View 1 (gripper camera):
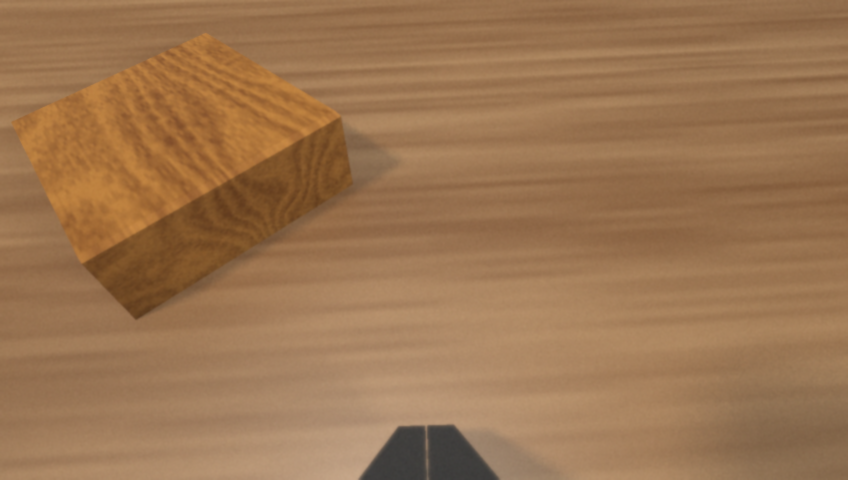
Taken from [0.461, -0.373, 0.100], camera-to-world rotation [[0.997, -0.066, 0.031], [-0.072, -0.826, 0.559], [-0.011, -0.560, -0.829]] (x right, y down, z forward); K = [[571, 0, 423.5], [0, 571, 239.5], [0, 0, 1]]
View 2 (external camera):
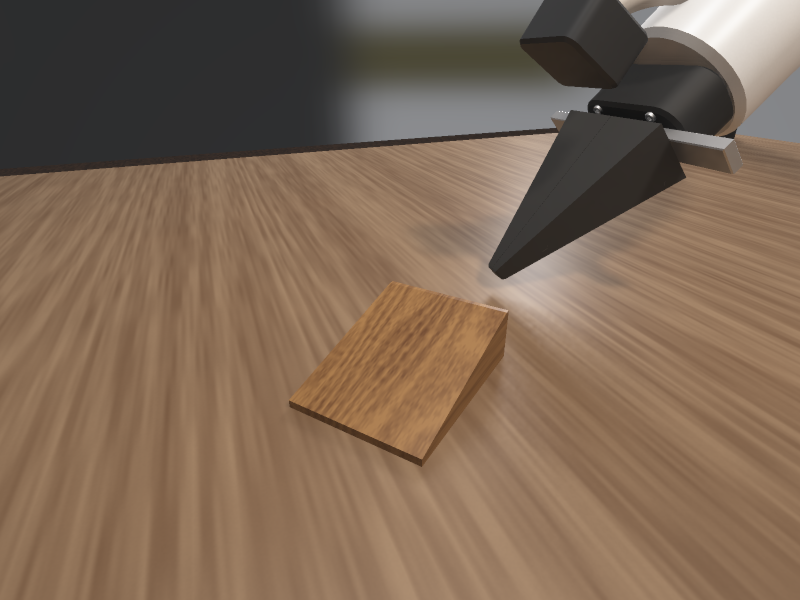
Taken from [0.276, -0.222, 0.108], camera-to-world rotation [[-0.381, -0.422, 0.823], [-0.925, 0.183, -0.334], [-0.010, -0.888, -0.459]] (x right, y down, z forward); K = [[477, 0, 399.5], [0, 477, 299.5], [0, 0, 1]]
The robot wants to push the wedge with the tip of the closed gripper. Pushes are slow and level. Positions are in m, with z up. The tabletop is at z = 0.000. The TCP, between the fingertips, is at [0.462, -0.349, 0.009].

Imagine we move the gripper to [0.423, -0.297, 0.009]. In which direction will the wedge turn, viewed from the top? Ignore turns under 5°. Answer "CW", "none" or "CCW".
none
